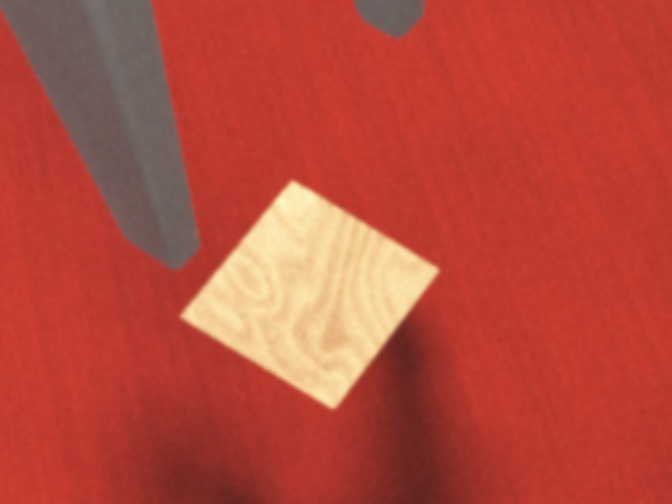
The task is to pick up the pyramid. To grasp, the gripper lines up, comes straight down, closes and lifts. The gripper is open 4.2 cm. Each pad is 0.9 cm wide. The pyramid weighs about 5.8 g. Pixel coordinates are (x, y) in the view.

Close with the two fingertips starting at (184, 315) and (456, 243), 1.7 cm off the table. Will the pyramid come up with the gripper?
No
